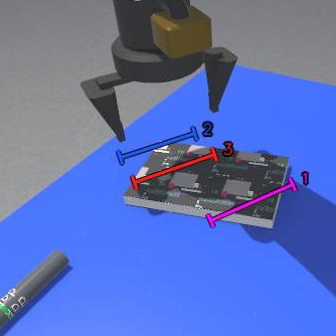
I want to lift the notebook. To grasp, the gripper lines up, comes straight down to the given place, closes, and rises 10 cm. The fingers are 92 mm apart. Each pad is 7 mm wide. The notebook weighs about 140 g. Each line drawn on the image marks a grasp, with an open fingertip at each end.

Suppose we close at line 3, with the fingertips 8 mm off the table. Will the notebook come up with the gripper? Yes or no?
No
